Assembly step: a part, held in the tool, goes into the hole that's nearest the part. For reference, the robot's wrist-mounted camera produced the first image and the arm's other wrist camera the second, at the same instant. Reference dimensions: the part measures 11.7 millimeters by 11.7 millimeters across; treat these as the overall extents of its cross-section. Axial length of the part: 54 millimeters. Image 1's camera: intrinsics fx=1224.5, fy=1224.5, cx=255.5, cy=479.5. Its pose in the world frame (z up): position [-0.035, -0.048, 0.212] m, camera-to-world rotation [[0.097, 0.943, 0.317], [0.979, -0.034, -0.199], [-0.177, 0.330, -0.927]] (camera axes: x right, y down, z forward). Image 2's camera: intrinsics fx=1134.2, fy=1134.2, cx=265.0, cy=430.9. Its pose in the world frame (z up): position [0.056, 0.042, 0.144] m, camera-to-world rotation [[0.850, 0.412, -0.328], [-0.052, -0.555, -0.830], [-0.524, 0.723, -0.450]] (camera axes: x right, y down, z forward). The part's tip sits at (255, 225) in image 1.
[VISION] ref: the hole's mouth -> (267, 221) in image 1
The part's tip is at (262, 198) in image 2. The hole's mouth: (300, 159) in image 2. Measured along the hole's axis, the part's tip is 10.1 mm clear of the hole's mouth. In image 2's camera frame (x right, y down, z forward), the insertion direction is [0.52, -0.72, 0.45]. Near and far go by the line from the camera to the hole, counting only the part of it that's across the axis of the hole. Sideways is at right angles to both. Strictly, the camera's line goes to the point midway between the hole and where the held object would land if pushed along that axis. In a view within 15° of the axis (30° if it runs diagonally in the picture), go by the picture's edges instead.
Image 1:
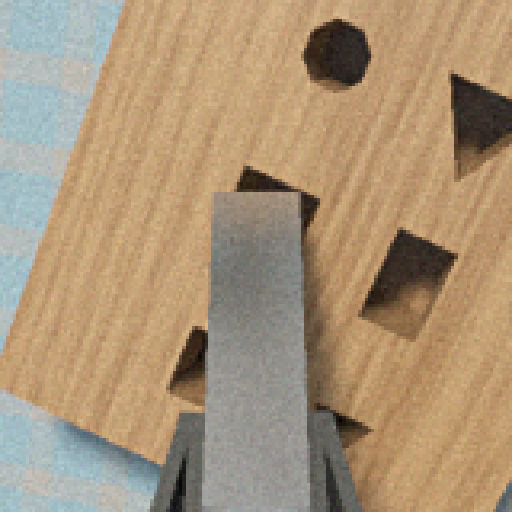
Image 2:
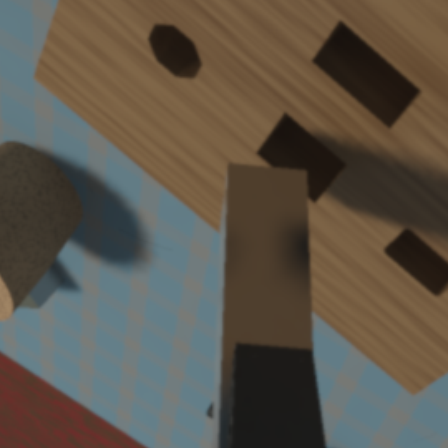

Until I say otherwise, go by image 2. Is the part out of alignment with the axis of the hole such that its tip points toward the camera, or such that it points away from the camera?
away
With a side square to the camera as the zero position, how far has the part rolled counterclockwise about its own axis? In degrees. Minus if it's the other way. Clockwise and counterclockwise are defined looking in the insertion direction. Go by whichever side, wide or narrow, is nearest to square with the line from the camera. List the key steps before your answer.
Across its tip, its midline runs from (223, 194) to (300, 201)
Square to the camera, that would run from (223, 197) to (301, 198)
So it's rolled about 7° clockwise
So: -7
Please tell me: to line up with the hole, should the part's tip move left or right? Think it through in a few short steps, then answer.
Tip at (262, 198), hole at (300, 159)
Gap along the axis ≈ 10.1 mm
Pushed straight in, it lands at (296, 156)
Its miss has a component of 4.5 px left
Scale that way ≈ 6.54 px/mm
Offset = 4.5 / 6.54 = 0.7 mm
So: right
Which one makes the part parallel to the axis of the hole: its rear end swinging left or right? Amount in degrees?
24° left
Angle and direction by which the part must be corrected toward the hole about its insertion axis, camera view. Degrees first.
20° clockwise
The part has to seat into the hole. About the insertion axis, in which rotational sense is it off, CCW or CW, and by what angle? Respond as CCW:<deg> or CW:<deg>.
CCW:20
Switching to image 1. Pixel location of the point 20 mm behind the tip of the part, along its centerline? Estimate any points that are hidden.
(255, 325)
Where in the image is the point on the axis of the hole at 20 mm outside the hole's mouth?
(241, 241)
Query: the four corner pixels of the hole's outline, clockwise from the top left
(245, 164), (321, 199), (288, 276), (213, 241)
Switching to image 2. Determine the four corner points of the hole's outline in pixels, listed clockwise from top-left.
(285, 111), (348, 165), (315, 203), (255, 153)
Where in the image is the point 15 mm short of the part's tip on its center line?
(262, 265)
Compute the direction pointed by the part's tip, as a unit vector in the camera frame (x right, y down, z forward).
[0.00, -0.77, 0.64]
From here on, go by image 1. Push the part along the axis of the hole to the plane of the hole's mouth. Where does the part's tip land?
(268, 216)
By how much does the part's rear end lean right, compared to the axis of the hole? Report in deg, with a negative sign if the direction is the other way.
9
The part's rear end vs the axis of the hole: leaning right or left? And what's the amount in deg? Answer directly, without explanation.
9° right
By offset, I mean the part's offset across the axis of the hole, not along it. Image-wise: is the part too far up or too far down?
Too far up
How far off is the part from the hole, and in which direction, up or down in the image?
0.7 mm up
